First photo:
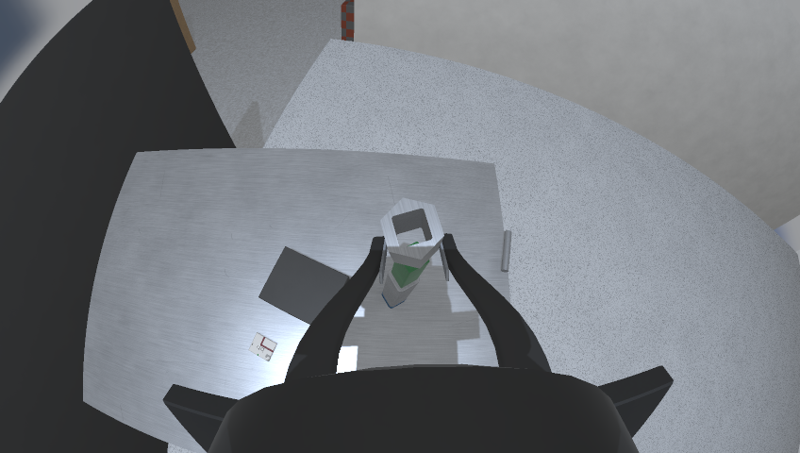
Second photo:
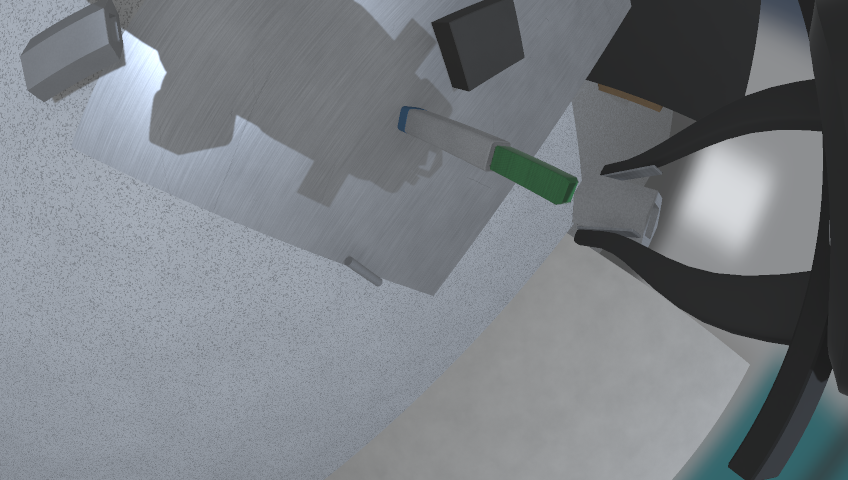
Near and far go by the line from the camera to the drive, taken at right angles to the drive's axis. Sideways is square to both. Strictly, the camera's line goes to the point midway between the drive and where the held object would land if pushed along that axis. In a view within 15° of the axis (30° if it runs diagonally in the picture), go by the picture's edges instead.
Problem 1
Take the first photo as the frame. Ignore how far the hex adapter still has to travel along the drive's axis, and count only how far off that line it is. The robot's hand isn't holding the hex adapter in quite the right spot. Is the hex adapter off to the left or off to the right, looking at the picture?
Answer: It's off to the left.
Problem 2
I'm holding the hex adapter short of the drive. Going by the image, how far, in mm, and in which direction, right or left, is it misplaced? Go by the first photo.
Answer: 3 mm, left
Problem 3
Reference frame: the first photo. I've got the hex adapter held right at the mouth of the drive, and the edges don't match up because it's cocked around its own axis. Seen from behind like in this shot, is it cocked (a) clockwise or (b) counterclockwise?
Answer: a
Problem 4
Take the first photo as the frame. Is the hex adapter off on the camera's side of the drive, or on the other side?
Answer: the other side
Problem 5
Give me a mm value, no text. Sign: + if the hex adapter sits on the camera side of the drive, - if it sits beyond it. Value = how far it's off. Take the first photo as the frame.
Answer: -3
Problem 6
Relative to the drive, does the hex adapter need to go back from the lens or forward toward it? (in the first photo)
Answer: Forward toward the lens, 3 mm.
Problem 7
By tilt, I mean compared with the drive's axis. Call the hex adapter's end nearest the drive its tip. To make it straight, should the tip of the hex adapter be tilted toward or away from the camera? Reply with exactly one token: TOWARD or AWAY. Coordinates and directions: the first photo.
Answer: TOWARD
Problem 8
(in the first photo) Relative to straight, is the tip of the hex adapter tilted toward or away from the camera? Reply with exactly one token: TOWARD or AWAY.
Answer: AWAY
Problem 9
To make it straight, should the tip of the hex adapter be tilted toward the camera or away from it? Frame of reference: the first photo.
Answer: The tip should be tilted 12° toward the camera.
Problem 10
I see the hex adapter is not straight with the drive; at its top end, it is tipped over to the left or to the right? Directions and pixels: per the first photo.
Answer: It is tipped to the left.
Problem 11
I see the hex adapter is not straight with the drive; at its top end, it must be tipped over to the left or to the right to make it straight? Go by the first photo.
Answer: It must be tipped to the right.
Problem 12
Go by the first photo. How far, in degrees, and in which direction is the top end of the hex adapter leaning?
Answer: 4° to the left
